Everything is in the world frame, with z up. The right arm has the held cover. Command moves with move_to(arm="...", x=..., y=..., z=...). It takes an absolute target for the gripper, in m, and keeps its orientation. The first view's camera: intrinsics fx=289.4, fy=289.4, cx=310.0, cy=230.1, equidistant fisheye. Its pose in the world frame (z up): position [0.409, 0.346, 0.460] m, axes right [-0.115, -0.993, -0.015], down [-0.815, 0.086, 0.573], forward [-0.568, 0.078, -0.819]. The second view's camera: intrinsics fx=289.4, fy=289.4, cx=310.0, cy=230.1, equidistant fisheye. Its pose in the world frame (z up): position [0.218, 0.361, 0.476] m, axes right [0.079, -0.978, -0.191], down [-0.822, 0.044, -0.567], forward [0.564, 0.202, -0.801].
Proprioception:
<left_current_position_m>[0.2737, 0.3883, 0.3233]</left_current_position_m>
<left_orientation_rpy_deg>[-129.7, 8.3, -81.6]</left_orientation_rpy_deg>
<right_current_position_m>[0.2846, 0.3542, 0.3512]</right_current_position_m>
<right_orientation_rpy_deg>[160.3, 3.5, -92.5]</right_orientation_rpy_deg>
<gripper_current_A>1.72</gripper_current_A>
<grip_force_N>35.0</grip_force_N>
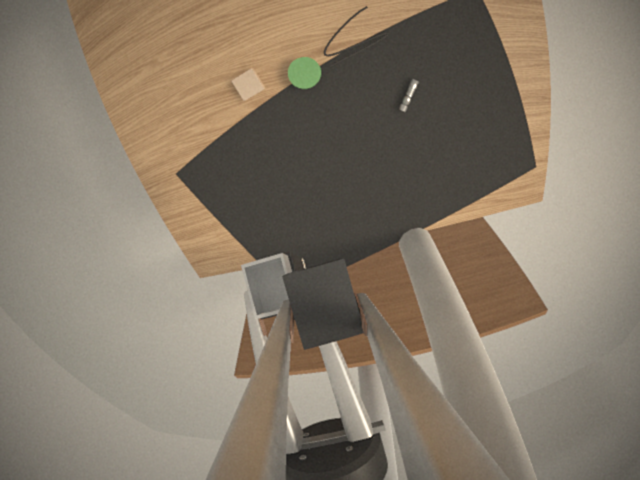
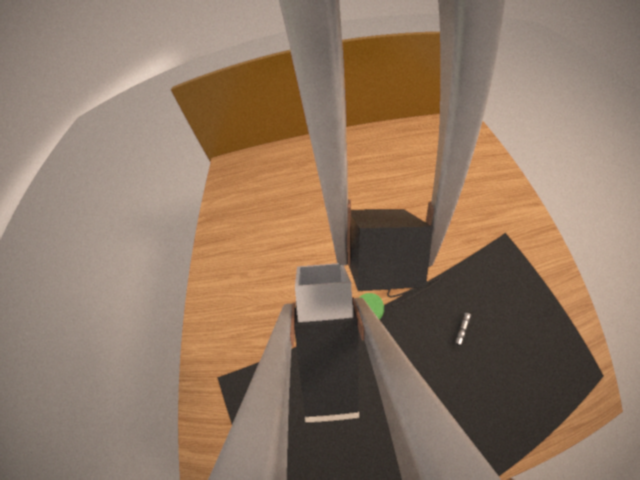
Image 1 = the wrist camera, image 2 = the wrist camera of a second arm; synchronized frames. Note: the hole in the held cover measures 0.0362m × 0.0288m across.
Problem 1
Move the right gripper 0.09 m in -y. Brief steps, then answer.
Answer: Now at [0.2846, 0.3542, 0.3512]
Move by [0.0000, -0.0900, 0.0000]
x: 0.2846 + 0.0000 = 0.2846
y: 0.3542 - 0.0900 = 0.2642
z: 0.3512 + 0.0000 = 0.3512
Answer: move_to(arm="right", x=0.2846, y=0.2642, z=0.3512)
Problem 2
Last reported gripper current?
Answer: 1.72 A
